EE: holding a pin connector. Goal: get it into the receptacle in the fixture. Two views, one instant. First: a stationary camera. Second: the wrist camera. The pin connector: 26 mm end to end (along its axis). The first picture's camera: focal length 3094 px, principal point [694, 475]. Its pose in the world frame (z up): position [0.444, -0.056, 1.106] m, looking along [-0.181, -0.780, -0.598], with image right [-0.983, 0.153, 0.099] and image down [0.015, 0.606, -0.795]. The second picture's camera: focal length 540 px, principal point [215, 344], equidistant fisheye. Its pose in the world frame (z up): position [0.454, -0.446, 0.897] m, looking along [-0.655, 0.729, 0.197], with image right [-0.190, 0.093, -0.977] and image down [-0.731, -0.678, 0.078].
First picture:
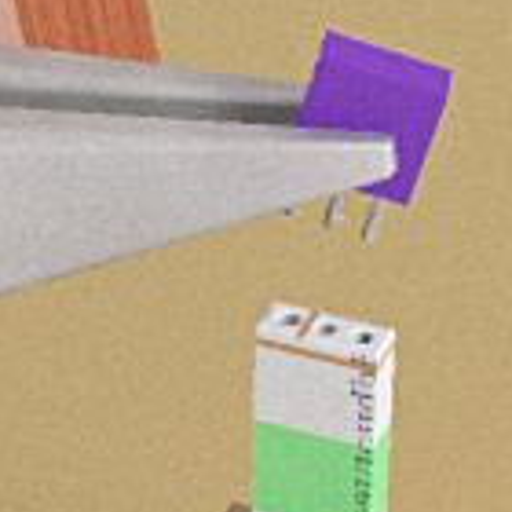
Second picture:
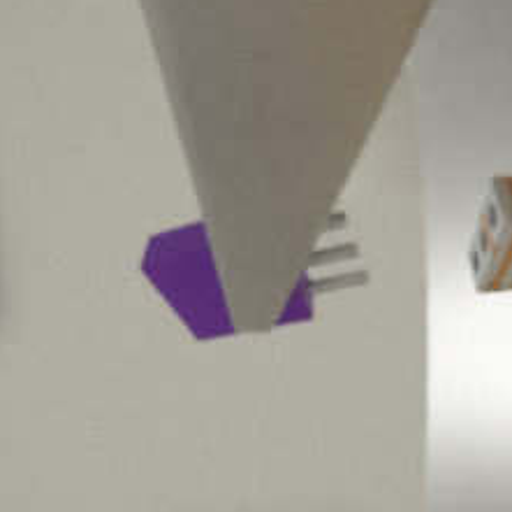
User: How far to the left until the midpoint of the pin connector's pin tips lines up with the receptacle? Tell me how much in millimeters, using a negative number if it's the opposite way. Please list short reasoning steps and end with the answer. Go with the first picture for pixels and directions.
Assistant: Tip at [329, 224], receptacle at [325, 327]
Gap along the axis ≈ 16.0 mm
Pushed straight in, it lands at [326, 328]
Its miss has a component of 1.1 px to the right
Scale that way ≈ 7.72 px/mm
Offset = 1.1 / 7.72 = 0.1 mm
=> 0.1
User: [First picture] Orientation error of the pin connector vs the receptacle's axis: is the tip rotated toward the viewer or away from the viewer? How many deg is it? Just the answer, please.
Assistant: 6° away
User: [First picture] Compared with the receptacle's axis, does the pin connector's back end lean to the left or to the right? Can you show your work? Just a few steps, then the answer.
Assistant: Tip at [329, 224]
20 mm back along its center line: [373, 103]
If it were straight, that would be at [334, 87]
The difference has a component of 39.3 px to the right
At about 8.16 px/mm, that's 39.3 / 8.16 = 4.8 mm
Its back end leans asin(4.8 / 20) = 14° that way, so its tip points to the left
=> Right
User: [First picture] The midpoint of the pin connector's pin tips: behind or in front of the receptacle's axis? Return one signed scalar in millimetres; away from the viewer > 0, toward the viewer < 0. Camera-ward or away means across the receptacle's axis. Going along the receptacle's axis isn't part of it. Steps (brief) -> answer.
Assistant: The first picture: tip at [329, 224], receptacle at [325, 327]
The second picture: tip at [358, 248], receptacle at [483, 239]
Let g be the gap along the axis, d the offset away from the first picture's camera, and s the offset to the right in the first picture
s ≈ 0.1 mm
In the first picture it looks 13.1 mm out along the axis: 0.82 g + 0.57 d = 13.1
In the second picture it looks 15.4 mm out along the axis: 0.95 g - 0.24 d + 0.19 s = 15.4
Solving: g = 16.1 mm, d = -0.2 mm
=> -0.2
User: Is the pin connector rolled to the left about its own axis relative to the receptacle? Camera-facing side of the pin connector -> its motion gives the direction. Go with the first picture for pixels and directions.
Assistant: No
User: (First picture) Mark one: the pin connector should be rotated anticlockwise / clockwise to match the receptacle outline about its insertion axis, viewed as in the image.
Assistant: clockwise
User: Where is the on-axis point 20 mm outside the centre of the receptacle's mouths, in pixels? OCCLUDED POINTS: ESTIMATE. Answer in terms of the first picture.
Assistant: [329, 197]
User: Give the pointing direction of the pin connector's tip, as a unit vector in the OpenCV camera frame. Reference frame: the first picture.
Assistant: [-0.34, 0.70, 0.63]
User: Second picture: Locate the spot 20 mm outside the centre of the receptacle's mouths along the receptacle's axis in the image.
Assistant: [326, 251]
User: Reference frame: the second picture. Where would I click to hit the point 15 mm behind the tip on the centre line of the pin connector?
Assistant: [247, 273]
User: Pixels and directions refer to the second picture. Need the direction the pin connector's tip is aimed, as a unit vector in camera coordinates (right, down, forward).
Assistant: [0.89, -0.16, -0.43]
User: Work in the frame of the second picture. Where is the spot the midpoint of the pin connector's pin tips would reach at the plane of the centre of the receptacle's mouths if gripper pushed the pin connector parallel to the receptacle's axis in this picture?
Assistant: [482, 239]
